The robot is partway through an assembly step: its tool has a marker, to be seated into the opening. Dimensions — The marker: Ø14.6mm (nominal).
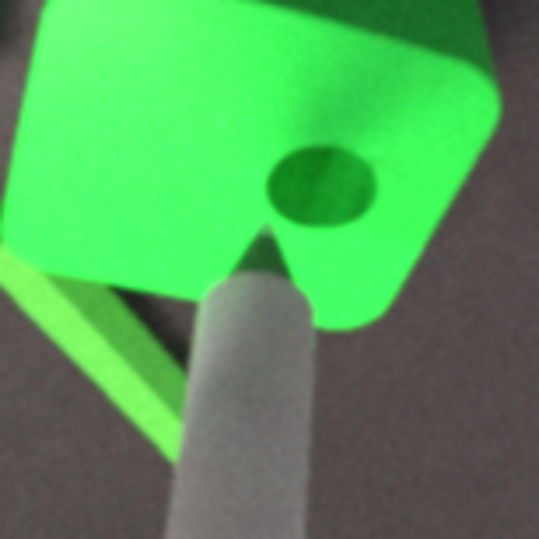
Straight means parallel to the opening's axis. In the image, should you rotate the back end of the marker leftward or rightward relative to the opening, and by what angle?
Rightward, 2.9°
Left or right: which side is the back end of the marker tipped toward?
Left
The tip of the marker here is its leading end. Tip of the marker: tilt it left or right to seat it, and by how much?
Left by 2.9°
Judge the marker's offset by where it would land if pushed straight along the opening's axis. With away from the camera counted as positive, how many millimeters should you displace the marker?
4.5 mm
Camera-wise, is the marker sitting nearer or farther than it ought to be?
nearer
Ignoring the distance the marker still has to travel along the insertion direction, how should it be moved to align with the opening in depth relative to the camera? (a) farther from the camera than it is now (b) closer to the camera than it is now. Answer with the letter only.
a
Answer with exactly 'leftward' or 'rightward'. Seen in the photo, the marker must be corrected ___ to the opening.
rightward
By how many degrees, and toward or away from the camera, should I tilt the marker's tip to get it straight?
4.2 degrees, toward the camera.
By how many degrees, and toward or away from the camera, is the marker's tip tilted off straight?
4.2 degrees, away from the camera.
